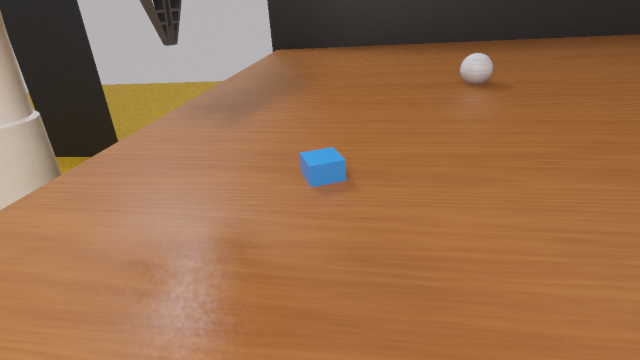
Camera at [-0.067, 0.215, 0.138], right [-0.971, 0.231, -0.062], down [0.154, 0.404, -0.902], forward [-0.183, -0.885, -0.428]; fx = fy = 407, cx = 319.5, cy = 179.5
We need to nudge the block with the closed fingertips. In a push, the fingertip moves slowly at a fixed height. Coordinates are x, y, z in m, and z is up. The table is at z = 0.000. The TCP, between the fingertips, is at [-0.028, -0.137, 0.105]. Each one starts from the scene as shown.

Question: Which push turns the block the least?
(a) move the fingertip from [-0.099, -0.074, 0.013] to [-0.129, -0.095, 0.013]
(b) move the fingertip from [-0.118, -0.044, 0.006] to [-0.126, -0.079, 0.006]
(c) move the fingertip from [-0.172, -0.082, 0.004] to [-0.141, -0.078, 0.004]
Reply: (c)
